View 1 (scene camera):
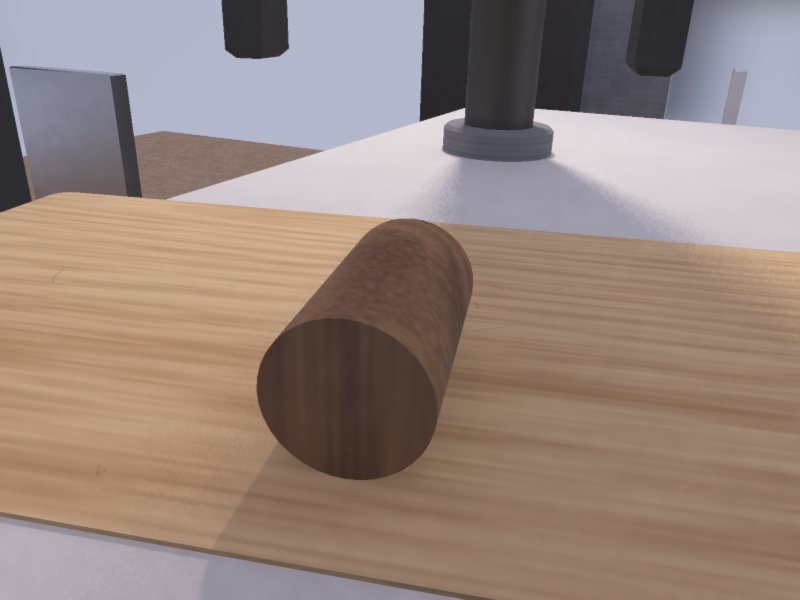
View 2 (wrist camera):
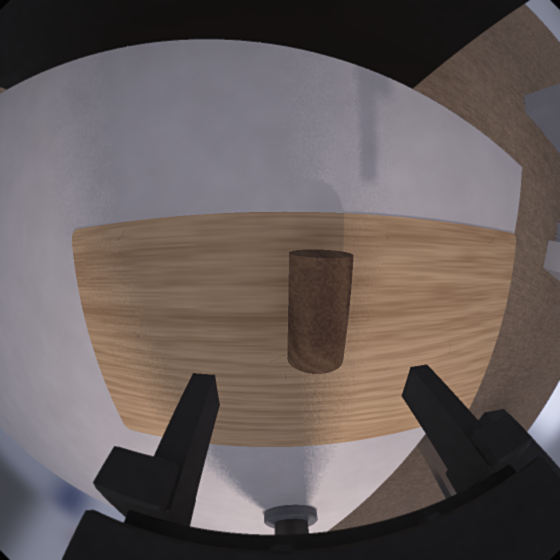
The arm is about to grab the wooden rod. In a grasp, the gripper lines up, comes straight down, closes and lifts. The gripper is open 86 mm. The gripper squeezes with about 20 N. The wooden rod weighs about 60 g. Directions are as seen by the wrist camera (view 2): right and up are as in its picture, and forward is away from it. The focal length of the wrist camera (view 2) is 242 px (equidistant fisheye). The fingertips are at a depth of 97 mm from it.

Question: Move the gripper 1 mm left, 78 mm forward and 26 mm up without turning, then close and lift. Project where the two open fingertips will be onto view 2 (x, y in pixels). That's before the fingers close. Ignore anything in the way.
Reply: (242, 309) and (357, 308)

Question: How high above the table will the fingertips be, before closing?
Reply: 6 mm

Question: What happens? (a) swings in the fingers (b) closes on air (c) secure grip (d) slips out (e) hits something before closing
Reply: c

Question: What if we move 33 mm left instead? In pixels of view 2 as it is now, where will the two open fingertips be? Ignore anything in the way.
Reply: (153, 380) and (339, 387)

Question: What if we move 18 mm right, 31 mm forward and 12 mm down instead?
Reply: (264, 385) and (404, 375)
